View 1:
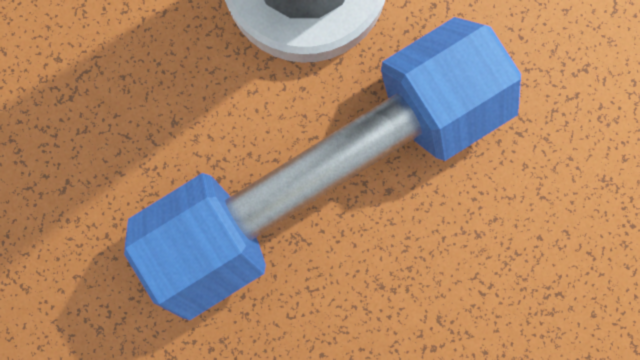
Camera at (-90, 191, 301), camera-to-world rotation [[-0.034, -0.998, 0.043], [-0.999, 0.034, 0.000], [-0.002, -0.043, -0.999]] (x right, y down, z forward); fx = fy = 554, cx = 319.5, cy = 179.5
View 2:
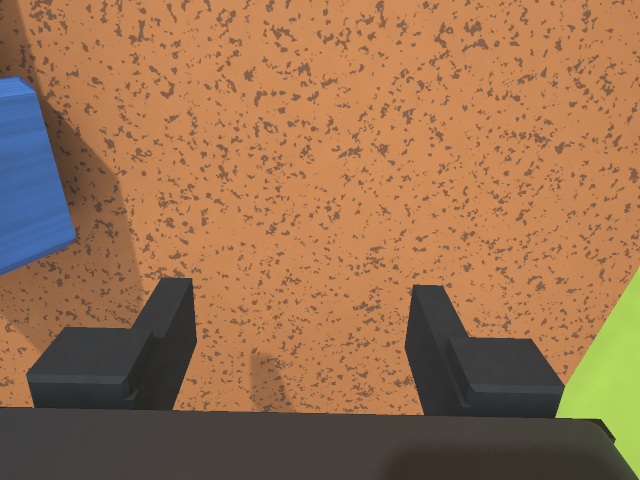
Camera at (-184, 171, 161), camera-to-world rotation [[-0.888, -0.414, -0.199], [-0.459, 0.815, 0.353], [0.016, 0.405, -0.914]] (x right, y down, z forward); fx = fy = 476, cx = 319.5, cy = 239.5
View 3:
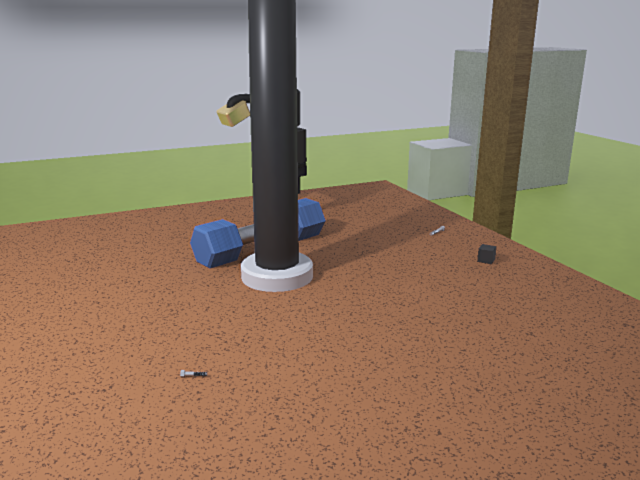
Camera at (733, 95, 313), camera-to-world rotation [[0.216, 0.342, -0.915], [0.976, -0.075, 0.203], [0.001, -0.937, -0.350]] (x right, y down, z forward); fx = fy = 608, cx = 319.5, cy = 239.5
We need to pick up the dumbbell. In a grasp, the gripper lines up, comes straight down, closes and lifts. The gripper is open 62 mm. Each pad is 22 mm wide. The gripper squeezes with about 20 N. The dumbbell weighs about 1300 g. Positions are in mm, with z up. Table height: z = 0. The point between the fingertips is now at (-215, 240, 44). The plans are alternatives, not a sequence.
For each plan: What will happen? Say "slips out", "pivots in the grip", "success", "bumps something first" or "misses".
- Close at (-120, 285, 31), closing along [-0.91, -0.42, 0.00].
slips out
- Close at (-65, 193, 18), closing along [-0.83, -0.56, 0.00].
success
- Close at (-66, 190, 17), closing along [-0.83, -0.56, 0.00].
success
